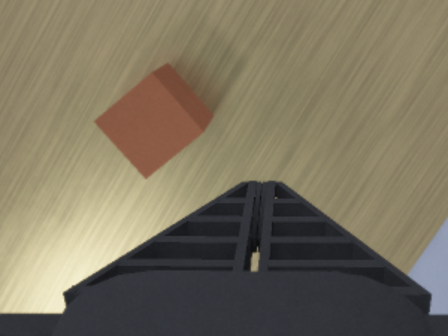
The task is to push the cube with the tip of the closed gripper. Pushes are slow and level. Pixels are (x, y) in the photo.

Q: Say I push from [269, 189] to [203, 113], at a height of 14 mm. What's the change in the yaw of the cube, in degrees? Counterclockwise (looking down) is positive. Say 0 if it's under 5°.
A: 11
